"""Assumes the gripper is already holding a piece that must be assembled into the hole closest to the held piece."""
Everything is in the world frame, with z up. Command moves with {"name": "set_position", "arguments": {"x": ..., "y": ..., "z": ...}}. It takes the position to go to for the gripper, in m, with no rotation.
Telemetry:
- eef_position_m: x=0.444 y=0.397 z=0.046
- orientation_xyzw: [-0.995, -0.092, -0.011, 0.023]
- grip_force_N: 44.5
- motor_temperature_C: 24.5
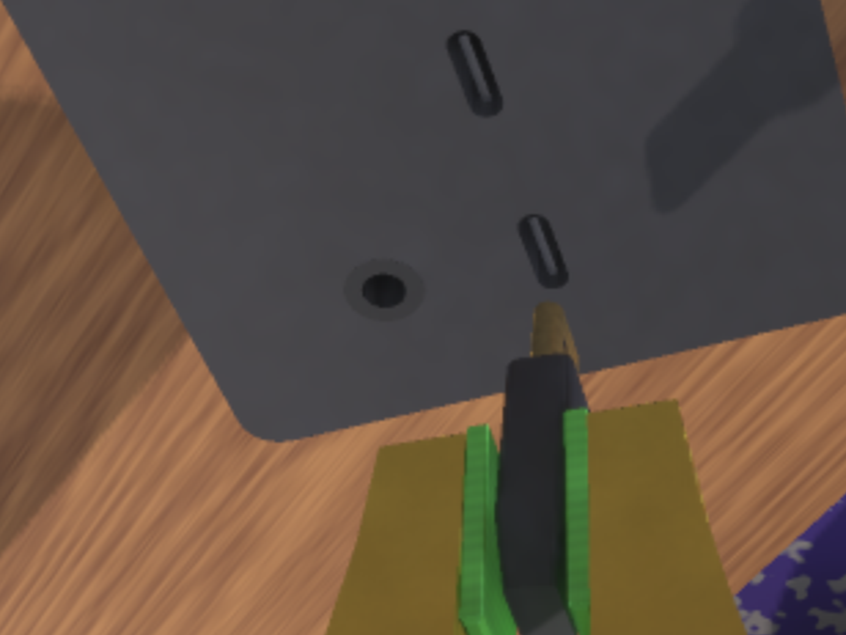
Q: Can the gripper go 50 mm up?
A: {"name": "set_position", "arguments": {"x": 0.444, "y": 0.397, "z": 0.096}}

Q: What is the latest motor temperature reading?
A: 24.5 C

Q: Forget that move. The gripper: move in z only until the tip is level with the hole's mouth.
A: {"name": "set_position", "arguments": {"x": 0.444, "y": 0.397, "z": 0.039}}
